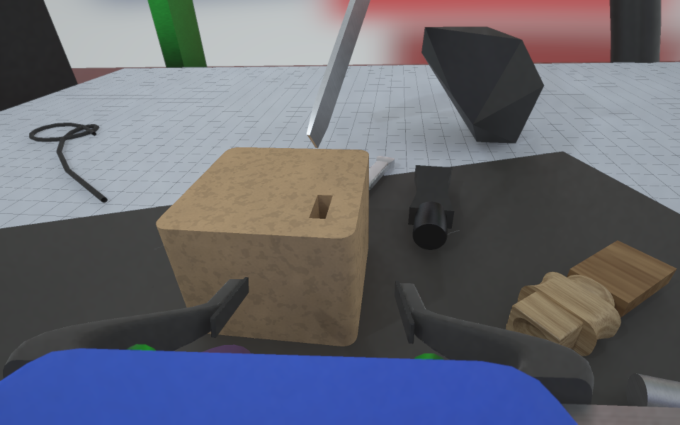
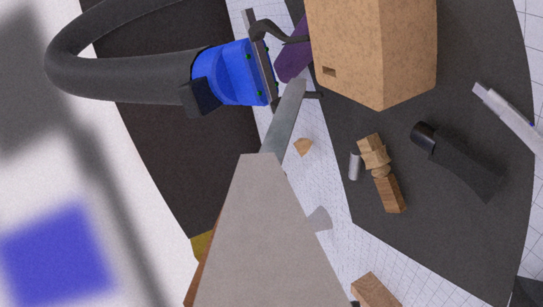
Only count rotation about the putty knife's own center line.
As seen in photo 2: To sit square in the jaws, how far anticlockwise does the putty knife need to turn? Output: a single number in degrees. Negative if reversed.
-5

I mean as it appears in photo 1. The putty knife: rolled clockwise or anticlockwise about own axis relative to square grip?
clockwise
